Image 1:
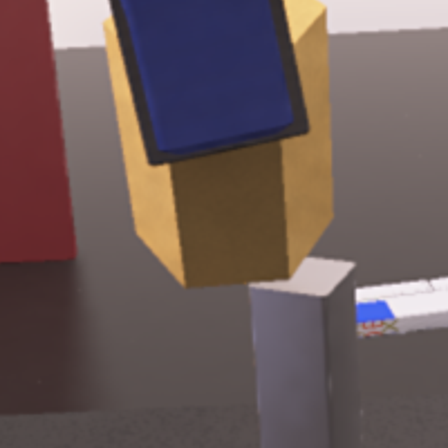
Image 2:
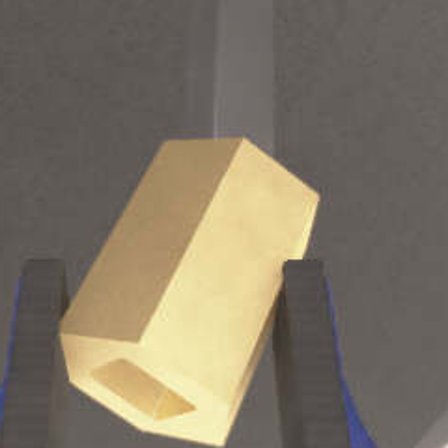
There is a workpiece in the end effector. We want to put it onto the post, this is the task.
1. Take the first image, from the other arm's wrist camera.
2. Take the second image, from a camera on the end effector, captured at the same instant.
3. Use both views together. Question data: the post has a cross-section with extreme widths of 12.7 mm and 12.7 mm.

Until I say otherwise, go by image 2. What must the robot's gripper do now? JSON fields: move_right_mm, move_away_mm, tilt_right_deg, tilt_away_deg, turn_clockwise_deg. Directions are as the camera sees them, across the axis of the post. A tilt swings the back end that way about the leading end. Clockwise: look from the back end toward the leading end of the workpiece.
{"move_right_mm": -2.0, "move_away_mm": 9.6, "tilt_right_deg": 20, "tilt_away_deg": 2, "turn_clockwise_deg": -4}
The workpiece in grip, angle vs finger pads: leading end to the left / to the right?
right
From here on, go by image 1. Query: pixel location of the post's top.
[302, 274]
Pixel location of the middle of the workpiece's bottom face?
[235, 226]
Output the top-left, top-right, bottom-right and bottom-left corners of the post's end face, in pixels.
[246, 286], [281, 254], [356, 263], [325, 296]
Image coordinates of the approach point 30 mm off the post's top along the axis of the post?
[291, 82]
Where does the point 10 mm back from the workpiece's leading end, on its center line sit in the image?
[230, 174]
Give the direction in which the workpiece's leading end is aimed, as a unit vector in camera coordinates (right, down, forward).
[0.04, 0.80, 0.60]
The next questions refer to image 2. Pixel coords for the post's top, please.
[225, 187]
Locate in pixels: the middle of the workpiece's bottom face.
[237, 193]
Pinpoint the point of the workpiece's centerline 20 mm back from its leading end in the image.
[188, 292]
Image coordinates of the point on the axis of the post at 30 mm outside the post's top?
[219, 344]
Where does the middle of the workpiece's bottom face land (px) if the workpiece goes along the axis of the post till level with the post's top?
[238, 155]
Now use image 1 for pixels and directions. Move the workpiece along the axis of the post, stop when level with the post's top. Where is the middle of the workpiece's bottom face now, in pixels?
[238, 274]
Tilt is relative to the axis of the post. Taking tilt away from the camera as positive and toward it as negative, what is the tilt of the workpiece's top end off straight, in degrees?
-20°
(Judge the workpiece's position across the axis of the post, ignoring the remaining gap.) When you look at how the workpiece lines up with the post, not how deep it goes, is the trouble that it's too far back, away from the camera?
Yes
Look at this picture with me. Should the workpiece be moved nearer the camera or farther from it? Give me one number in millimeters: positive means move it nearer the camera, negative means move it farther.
+1.5 mm
